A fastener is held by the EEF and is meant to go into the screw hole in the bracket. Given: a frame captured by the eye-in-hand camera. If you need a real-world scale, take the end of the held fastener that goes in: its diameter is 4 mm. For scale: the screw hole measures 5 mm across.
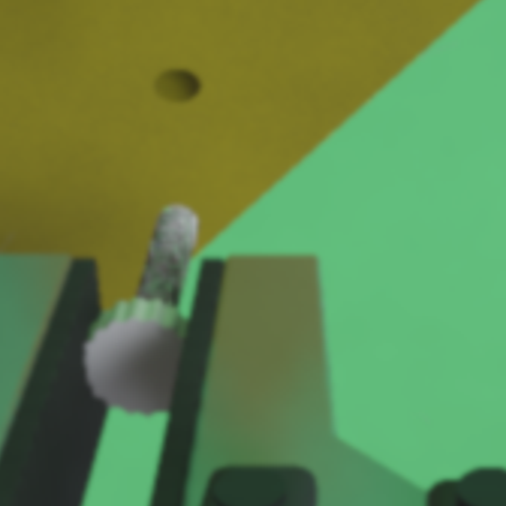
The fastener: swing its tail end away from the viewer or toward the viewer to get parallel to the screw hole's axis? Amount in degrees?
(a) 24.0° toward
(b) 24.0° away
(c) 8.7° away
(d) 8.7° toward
b

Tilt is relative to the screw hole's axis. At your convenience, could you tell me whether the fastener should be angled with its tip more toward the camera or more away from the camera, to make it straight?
Toward

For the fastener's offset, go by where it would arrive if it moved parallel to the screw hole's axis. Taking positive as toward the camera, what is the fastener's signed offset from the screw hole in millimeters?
+0.8 mm

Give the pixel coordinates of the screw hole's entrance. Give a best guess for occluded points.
[177, 85]

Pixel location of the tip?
[177, 223]

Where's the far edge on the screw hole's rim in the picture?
[177, 102]

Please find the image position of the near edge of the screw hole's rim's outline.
[176, 68]

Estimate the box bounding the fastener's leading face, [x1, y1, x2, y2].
[157, 205, 197, 240]

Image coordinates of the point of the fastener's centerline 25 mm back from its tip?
[143, 358]

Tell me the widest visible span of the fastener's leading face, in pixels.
40 px

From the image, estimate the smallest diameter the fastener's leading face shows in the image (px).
35 px

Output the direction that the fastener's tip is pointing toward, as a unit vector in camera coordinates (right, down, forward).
[0.00, -0.52, 0.86]

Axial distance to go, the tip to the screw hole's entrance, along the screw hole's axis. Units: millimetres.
19.3 mm

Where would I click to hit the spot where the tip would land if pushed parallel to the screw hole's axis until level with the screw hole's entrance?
[173, 80]
